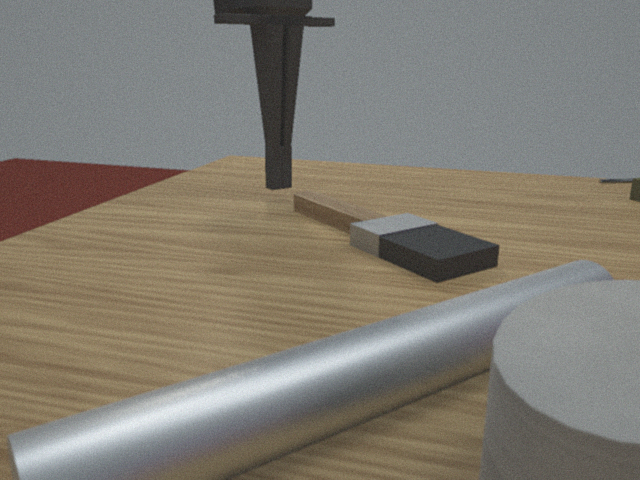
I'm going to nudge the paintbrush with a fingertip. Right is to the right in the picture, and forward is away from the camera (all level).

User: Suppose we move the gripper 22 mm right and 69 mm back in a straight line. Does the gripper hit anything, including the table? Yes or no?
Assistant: Yes
